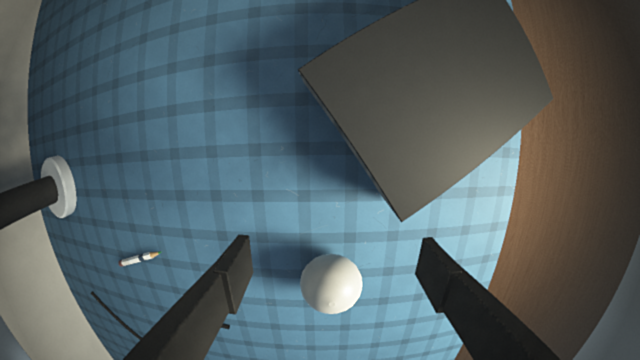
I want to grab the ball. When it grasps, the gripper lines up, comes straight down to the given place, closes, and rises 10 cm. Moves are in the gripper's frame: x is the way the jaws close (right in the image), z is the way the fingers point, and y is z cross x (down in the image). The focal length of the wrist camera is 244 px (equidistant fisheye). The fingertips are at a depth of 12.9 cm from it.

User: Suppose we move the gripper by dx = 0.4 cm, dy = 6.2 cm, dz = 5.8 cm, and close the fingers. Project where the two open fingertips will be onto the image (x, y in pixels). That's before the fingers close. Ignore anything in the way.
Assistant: (279, 281) and (386, 281)

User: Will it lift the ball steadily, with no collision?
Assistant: Yes.

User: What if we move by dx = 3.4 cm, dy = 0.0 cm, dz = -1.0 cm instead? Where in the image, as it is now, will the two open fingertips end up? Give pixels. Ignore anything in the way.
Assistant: (311, 268) and (473, 260)

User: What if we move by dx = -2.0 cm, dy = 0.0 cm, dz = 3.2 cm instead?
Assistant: (236, 228) and (374, 233)

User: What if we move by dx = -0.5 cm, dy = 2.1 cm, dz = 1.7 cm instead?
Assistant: (254, 268) and (397, 270)

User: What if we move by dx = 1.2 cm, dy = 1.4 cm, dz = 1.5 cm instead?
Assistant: (278, 263) and (423, 262)

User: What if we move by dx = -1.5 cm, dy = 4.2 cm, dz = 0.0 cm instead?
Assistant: (237, 305) and (383, 310)

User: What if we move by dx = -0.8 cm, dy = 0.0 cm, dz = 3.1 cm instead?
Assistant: (251, 230) and (391, 233)

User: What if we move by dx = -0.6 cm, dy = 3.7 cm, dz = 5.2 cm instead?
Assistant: (265, 260) and (381, 262)
